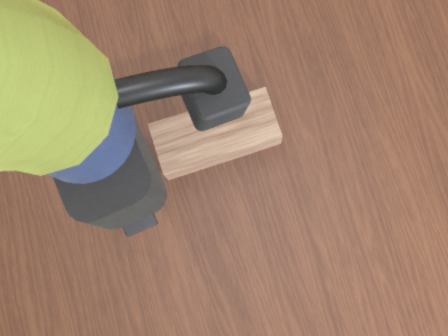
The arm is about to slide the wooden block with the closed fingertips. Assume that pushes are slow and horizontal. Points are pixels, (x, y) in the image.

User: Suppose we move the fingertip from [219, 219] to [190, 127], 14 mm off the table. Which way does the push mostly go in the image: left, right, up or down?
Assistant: up

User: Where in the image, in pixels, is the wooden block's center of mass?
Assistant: [216, 134]

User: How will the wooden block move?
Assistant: It slides, and turns clockwise by about 40° (seen from above).
